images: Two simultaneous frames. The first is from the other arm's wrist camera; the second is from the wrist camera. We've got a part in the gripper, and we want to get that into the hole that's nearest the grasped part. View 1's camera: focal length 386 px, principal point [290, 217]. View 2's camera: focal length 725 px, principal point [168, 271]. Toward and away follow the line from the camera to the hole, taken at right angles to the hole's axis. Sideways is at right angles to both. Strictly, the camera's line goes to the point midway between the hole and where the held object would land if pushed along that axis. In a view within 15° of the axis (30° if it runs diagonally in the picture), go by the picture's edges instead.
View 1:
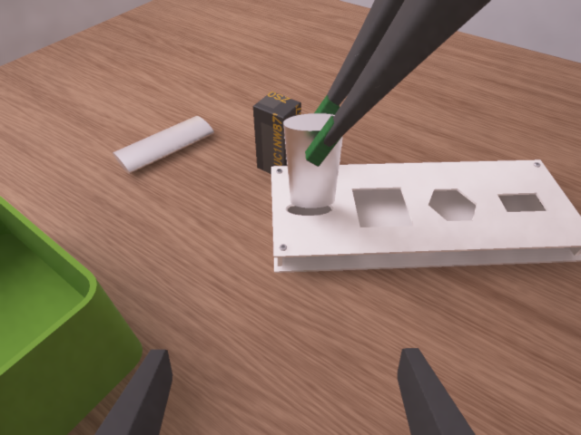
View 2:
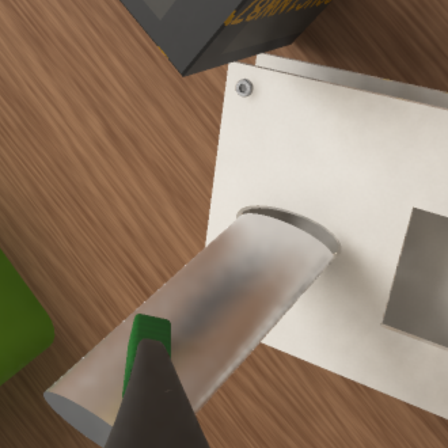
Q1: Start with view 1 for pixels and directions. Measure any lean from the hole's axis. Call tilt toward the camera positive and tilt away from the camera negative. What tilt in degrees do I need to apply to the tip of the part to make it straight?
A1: +14°

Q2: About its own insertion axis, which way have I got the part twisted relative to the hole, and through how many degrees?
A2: Clockwise, through 3 degrees.

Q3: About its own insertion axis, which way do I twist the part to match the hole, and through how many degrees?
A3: Counterclockwise, through 3 degrees.

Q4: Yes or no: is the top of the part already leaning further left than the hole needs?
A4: yes

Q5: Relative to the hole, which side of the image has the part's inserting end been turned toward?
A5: Right

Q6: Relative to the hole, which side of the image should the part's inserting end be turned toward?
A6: Left

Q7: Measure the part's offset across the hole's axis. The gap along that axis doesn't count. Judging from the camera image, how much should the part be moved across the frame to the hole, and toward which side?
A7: 2 mm toward the left

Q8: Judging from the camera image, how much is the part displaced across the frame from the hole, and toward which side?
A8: 2 mm toward the right

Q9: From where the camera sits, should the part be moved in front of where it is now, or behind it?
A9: in front

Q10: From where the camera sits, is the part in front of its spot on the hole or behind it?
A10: behind
